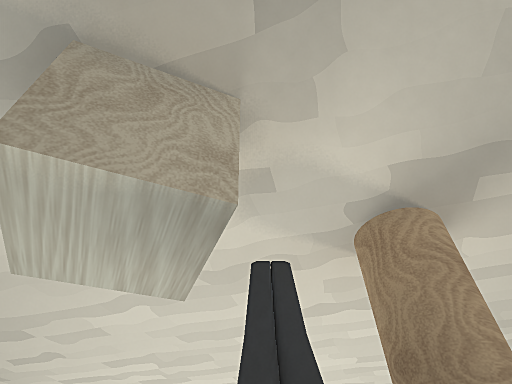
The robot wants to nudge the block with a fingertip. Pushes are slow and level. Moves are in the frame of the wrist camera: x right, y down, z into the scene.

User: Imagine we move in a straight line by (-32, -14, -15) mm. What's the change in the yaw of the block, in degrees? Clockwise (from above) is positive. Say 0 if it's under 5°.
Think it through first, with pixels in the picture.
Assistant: The push goes from (270, 263) to (169, 229).
In the picture, it goes mostly left.
The center of mass is at (133, 180). Projected to the push's height, it's at (121, 214).
The push's line passes through the center of mass.
Pushing left, through the center of mass, slides it with almost no turn.
Answer: 0

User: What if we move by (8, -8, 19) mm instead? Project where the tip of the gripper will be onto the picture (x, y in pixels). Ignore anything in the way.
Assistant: (286, 235)

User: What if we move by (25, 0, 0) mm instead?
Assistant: (339, 263)

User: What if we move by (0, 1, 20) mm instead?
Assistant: (268, 256)

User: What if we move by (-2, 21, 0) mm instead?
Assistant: (265, 322)
